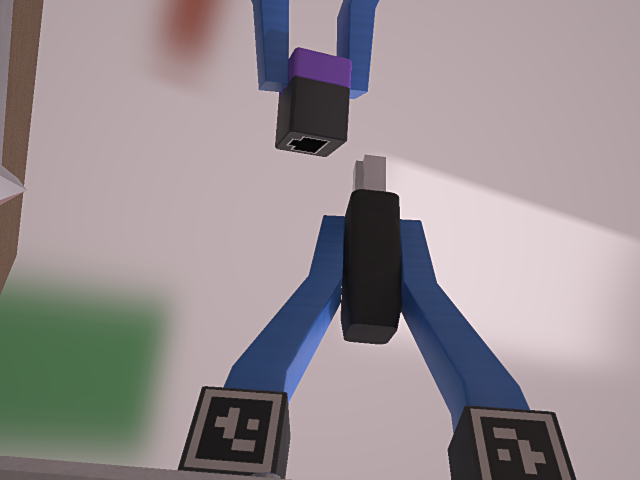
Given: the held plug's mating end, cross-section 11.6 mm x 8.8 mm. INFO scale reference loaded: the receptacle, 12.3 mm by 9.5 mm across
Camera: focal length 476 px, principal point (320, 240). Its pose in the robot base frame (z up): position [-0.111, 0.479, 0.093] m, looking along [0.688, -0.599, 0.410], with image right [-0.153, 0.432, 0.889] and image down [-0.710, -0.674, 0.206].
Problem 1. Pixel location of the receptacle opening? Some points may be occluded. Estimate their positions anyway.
(309, 145)

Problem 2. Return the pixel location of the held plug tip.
(371, 166)

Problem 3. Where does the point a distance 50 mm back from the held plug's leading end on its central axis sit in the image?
(369, 315)

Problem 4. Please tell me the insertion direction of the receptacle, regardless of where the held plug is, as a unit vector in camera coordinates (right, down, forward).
[0.06, -0.99, 0.13]

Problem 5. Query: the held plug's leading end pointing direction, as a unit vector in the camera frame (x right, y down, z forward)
[0.06, -0.87, 0.48]

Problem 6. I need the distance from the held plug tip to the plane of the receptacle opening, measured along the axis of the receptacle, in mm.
2 mm

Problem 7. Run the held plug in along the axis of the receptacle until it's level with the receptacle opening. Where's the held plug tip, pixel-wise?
(371, 159)

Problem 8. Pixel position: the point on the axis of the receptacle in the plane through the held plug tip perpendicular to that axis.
(309, 152)

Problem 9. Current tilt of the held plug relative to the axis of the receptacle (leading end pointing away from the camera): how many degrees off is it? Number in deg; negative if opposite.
+21.4

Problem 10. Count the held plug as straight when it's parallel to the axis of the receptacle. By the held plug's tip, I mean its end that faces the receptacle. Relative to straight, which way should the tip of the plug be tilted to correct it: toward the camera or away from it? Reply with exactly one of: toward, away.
toward

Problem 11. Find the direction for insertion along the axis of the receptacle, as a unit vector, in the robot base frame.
[0.78, 0.62, -0.10]

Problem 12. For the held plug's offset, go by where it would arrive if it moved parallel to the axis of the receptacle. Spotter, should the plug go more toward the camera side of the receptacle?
Yes

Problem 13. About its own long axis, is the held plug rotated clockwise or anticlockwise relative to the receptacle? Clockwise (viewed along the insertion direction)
Anticlockwise
